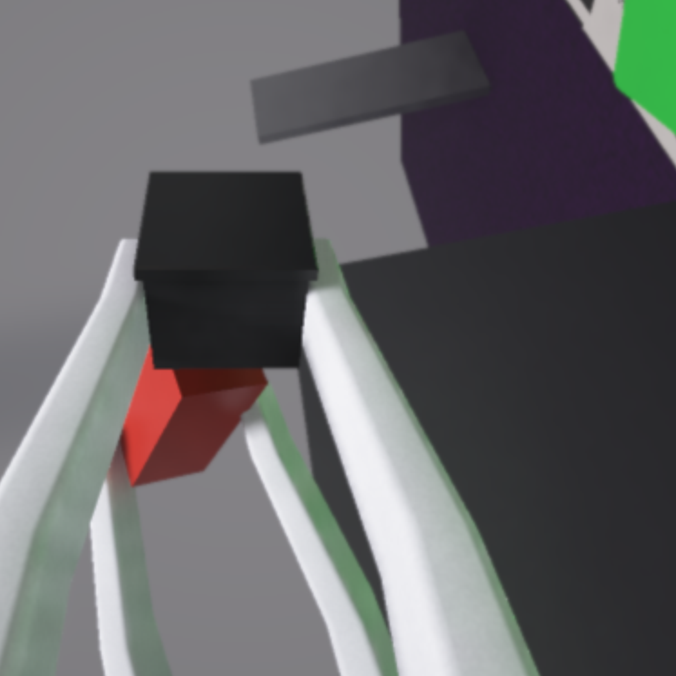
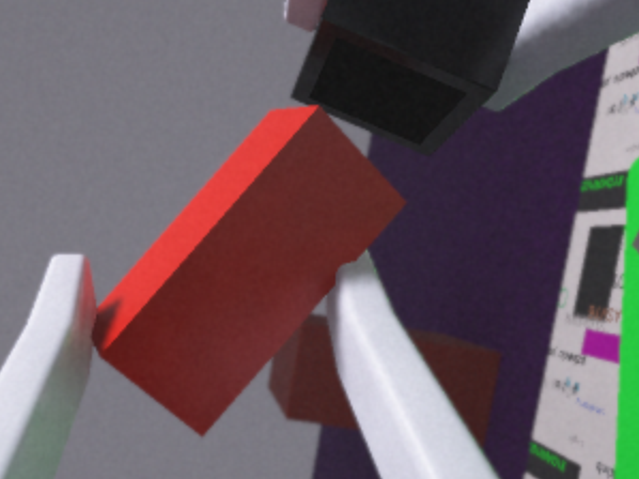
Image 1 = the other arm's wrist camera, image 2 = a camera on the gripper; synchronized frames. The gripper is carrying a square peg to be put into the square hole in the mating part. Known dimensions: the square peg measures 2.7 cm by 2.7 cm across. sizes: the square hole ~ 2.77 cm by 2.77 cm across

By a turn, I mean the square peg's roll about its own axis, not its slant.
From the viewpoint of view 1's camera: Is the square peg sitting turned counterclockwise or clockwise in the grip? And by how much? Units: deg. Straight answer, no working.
21° counterclockwise
